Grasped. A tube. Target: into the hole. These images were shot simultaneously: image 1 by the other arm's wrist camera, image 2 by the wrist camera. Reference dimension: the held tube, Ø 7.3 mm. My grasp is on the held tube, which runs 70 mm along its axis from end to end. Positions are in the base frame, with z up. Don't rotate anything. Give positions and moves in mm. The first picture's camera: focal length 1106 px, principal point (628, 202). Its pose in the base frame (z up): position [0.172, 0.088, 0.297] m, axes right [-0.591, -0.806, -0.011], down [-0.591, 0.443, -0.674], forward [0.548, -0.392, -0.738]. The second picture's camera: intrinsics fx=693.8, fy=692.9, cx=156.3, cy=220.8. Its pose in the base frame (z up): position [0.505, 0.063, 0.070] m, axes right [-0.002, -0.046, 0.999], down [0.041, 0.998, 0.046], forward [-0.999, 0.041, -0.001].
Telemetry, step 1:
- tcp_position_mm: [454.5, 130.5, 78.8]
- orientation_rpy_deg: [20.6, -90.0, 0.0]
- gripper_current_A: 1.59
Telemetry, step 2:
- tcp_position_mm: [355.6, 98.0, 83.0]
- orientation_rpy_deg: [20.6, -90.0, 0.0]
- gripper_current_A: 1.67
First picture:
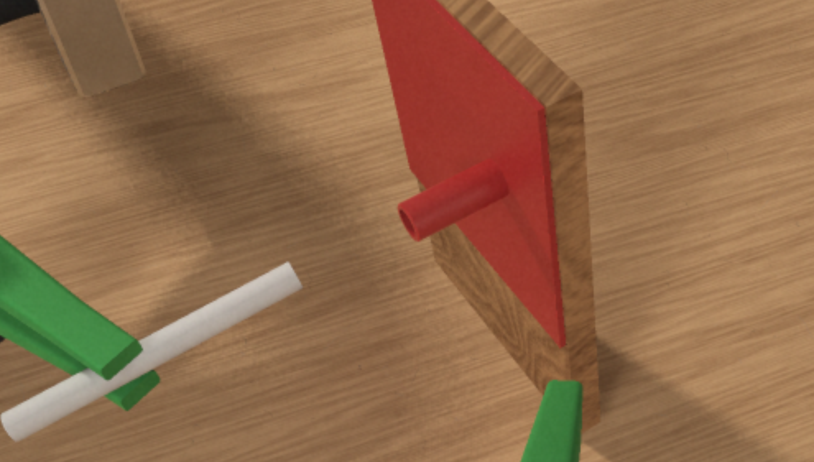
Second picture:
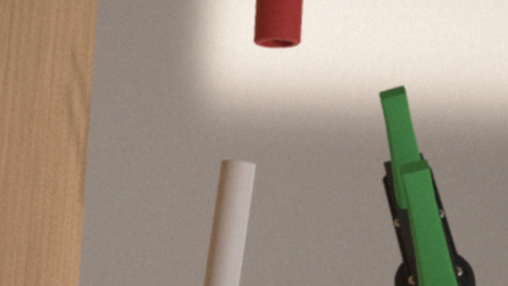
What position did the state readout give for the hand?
[355.6, 98.0, 83.0]
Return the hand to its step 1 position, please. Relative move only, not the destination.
[98.9, 32.5, -4.2]
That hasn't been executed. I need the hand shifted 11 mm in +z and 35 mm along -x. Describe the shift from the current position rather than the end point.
[-35.0, 0.0, 11.0]
